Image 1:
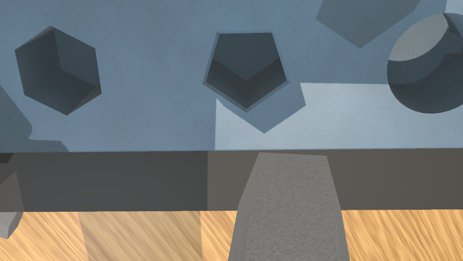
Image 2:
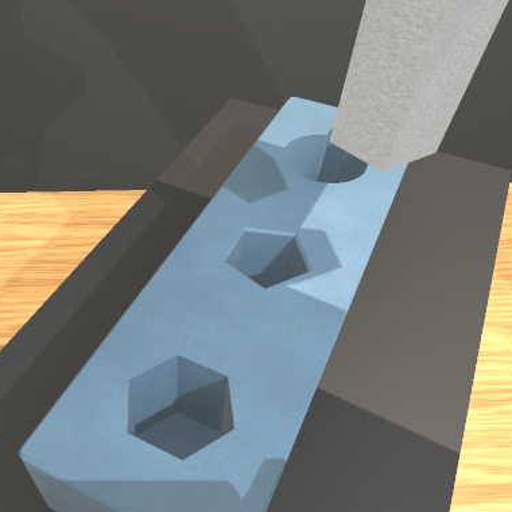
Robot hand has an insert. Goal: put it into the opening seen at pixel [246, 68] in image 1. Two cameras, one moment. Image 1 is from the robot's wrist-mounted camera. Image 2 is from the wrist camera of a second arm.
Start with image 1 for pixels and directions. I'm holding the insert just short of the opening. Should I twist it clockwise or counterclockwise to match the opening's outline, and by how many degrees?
Counterclockwise, 2 degrees.
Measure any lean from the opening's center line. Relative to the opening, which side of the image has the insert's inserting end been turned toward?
Right
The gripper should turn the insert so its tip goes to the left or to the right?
So the tip goes to the left.
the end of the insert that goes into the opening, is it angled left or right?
right
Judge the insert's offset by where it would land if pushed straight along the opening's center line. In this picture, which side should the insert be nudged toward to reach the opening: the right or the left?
It should be nudged toward the left.
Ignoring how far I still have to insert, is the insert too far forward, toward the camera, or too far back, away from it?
It's too far back.
